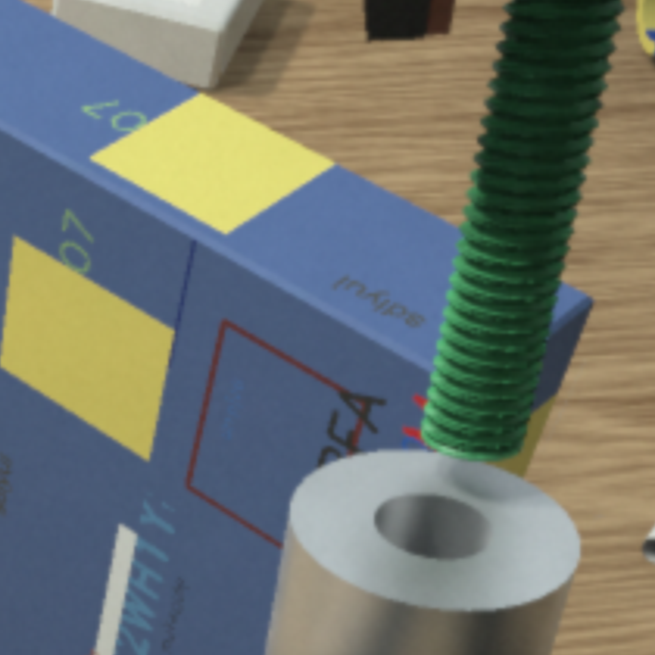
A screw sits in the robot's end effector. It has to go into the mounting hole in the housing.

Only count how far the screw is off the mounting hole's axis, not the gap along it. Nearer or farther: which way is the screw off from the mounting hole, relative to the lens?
Farther

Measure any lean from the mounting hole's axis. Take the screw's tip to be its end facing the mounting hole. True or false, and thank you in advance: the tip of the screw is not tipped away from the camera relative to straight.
True

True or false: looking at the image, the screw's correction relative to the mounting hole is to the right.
False

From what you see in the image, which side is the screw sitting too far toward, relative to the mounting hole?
The right

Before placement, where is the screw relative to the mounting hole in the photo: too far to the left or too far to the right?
It's too far to the right.
